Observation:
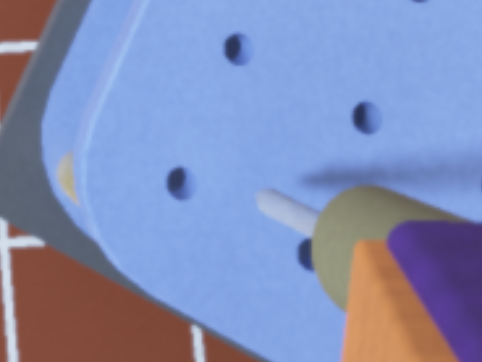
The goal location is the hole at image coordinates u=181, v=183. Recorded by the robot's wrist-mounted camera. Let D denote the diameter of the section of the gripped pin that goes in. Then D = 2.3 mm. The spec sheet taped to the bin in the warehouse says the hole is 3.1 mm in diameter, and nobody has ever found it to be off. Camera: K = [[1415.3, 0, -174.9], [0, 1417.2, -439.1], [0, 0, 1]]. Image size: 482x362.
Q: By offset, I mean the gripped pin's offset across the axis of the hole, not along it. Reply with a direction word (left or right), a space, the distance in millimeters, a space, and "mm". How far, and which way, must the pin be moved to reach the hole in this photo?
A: left 5.4 mm

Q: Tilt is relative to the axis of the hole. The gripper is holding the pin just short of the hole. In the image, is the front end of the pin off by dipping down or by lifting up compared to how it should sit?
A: down

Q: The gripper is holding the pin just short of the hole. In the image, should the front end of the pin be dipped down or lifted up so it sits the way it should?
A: up
